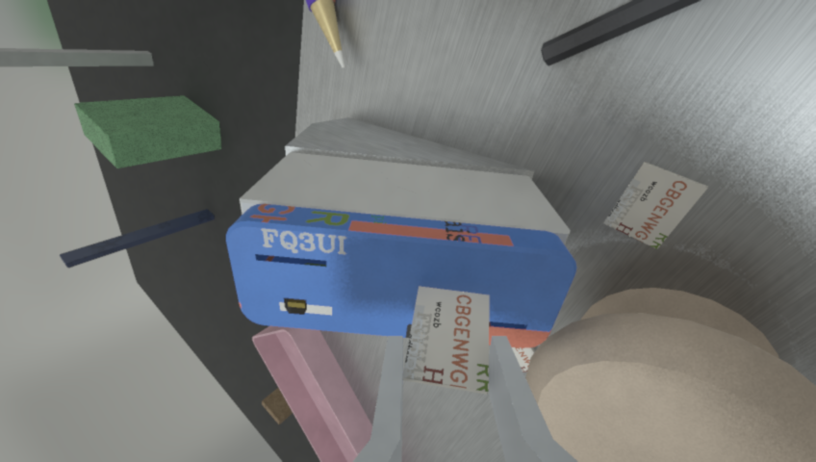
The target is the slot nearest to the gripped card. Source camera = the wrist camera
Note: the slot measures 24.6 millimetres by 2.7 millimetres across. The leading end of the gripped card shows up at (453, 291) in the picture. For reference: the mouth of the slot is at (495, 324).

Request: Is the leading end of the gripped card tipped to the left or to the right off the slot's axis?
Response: right
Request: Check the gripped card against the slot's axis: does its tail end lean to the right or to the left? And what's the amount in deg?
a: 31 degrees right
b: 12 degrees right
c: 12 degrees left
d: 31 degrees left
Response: c
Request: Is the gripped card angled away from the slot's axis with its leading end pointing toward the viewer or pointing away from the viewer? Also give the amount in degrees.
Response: toward, 12 degrees
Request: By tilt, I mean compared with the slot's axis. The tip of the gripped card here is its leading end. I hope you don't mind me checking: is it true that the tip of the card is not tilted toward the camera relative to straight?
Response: No
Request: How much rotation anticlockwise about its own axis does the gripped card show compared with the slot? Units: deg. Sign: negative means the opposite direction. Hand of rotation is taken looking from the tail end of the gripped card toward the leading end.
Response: +5
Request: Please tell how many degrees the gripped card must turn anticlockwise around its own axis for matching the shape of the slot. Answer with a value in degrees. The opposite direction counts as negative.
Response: -5
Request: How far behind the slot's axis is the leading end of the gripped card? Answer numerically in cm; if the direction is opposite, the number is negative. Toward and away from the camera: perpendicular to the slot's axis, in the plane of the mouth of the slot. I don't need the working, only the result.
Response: -2.3
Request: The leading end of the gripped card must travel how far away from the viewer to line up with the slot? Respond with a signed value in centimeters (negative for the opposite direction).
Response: +2.3
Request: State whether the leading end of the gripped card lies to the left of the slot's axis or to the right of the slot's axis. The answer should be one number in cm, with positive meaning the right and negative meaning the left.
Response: -1.2
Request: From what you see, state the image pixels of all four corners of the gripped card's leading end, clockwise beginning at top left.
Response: (418, 285), (489, 294), (488, 298), (418, 289)
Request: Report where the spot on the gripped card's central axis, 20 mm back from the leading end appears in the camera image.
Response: (448, 345)
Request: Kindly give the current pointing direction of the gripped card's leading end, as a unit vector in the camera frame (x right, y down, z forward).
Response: [0.17, -0.70, 0.70]
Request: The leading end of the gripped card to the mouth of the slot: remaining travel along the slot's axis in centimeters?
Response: 0.4 cm
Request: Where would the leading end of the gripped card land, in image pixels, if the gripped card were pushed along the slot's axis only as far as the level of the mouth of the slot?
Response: (452, 284)
